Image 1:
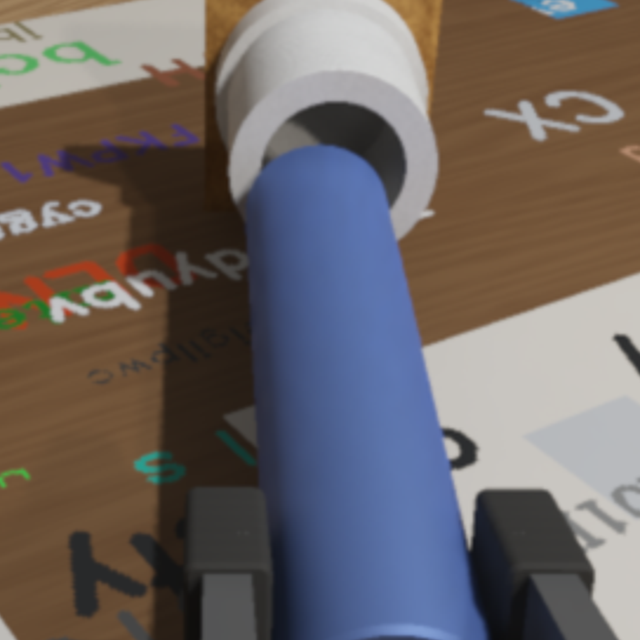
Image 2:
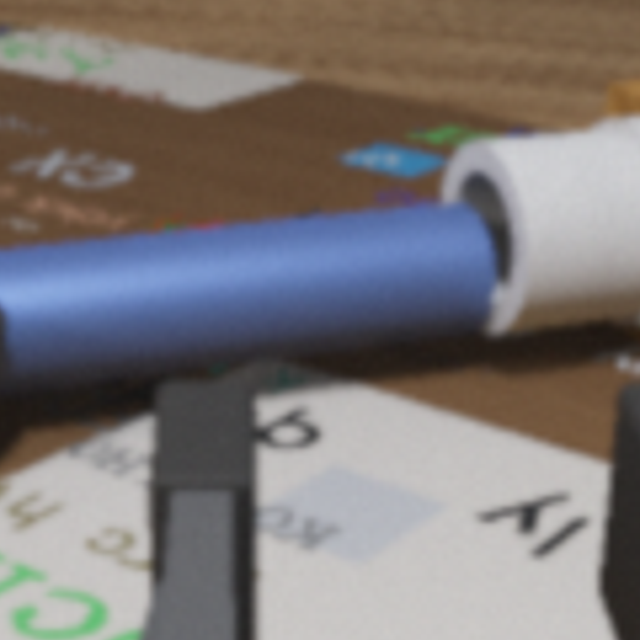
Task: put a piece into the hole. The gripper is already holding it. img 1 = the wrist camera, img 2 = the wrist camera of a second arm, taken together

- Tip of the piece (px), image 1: (316, 211)
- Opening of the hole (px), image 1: (333, 171)
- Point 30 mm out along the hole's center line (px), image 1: (349, 264)
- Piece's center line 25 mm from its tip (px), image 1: (327, 290)
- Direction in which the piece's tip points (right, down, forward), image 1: [-0.03, -0.61, 0.80]
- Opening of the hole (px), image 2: (482, 237)
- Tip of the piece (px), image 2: (465, 267)
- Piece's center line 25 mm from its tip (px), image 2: (328, 283)
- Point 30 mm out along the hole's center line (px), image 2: (316, 255)
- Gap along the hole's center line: 2 mm
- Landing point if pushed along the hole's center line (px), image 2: (473, 266)
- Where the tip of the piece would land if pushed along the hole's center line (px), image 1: (315, 207)
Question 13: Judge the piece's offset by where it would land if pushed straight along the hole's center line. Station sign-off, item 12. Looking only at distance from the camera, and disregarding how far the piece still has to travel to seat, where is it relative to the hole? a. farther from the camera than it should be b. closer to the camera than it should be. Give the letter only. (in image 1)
a
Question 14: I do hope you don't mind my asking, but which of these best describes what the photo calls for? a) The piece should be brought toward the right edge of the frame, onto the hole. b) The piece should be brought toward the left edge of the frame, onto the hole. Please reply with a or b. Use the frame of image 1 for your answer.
a
